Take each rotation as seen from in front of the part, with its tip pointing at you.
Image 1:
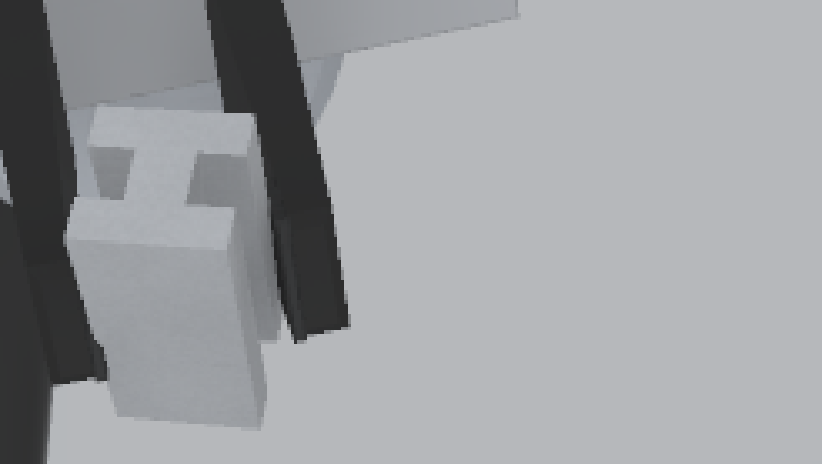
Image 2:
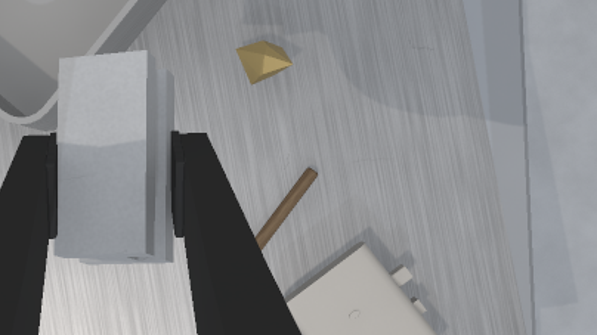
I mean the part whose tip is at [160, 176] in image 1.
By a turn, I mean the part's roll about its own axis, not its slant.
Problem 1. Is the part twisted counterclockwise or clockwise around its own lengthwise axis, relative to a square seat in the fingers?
clockwise
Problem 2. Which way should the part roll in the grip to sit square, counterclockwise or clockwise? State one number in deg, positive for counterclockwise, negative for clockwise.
+20
